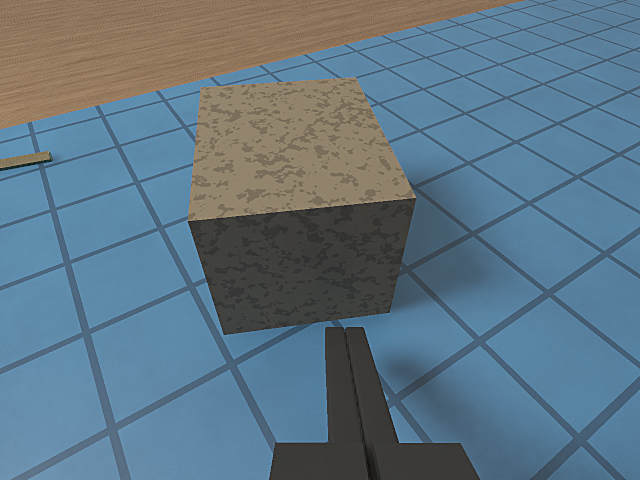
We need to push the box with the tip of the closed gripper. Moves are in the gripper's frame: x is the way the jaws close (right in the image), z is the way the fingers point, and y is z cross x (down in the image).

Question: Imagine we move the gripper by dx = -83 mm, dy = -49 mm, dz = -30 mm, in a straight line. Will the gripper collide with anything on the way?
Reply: No.

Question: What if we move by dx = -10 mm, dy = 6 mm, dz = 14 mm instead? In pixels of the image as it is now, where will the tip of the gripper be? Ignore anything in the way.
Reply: [318, 340]
